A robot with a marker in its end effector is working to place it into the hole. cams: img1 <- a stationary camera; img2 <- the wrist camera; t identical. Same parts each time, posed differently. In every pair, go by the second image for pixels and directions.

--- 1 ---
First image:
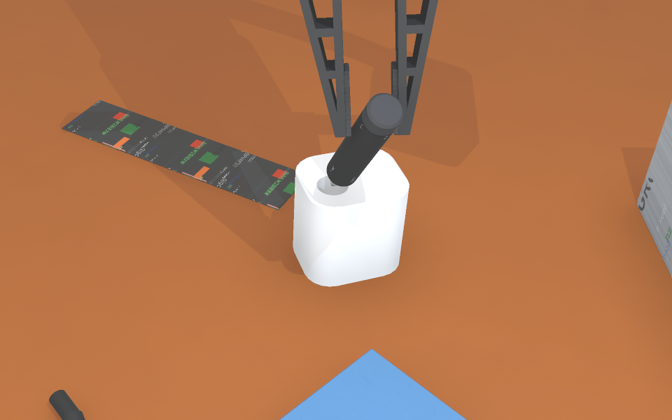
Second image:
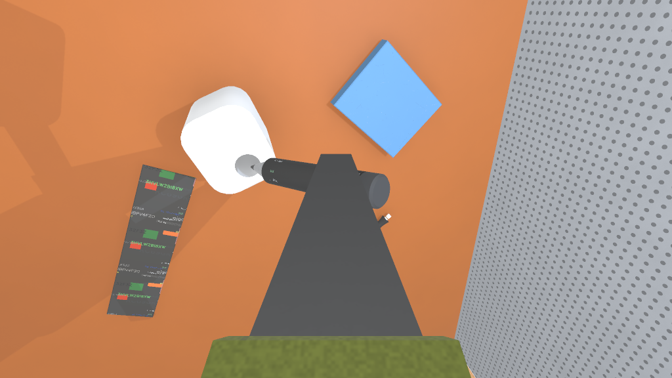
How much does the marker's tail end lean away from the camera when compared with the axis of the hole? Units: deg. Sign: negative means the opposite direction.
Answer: -13.4

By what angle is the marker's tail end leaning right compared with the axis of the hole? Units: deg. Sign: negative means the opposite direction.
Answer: 32.1
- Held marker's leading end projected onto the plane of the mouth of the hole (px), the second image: [251, 165]

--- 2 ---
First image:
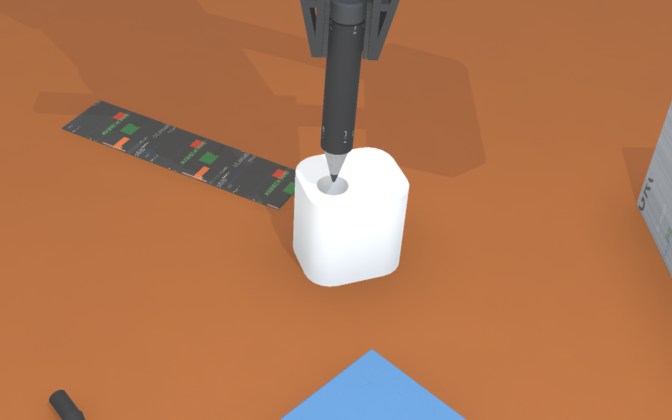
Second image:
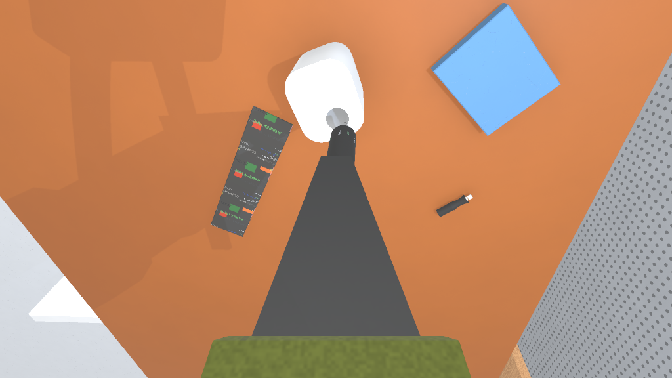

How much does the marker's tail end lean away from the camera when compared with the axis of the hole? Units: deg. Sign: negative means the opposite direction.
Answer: -0.7

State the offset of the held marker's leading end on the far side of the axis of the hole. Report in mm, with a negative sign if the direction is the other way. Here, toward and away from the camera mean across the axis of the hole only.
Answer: -0.6

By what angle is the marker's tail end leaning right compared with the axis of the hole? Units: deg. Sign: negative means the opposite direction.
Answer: -0.9
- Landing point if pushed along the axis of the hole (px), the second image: [345, 118]

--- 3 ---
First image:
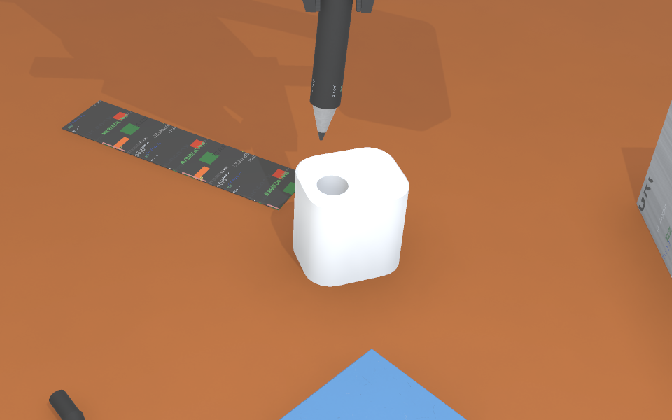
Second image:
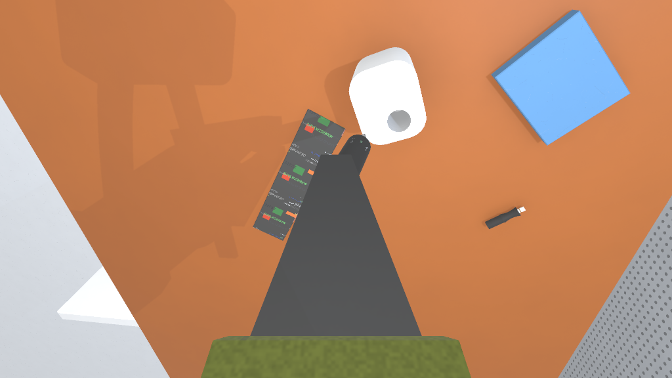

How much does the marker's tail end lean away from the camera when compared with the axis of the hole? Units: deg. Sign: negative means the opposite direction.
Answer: -3.5

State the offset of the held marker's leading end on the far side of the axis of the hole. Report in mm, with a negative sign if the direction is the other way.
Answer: 4.7

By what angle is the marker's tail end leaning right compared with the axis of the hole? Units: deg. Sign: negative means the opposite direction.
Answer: -7.2
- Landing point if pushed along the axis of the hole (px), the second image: [365, 128]

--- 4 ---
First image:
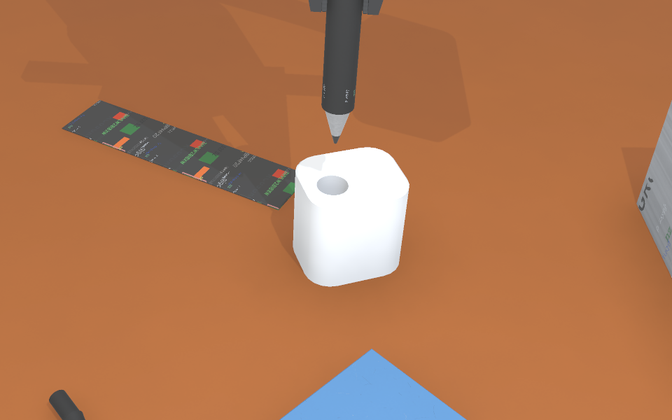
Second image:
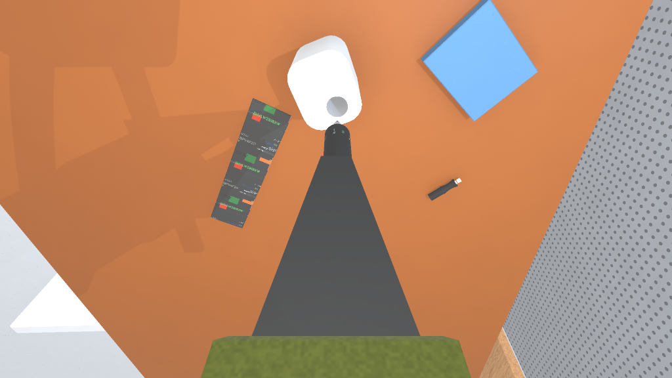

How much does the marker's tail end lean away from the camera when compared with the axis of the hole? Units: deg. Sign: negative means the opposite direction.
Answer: 0.0

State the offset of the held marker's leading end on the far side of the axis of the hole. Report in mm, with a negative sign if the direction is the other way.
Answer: 0.0

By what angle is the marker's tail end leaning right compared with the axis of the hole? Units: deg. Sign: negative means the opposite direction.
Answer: 0.0
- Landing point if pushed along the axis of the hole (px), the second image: [337, 106]

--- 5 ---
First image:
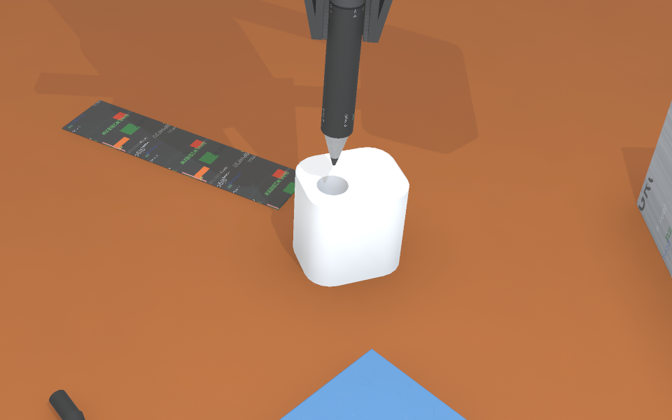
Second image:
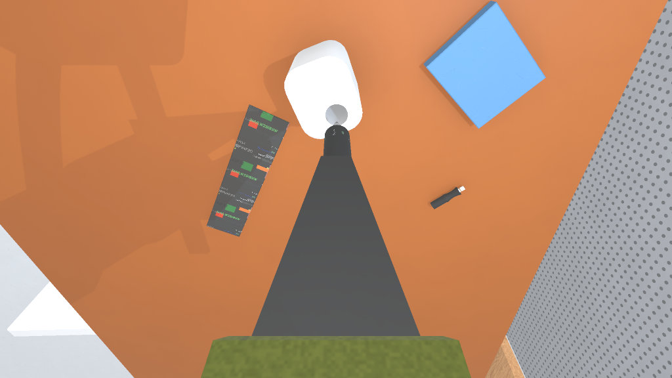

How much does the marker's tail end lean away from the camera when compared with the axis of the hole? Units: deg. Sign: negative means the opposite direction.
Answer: -0.7

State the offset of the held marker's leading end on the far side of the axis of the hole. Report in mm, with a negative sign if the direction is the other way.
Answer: 0.0

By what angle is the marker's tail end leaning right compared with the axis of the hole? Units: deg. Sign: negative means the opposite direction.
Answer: 0.2
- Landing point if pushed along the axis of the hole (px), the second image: [336, 115]
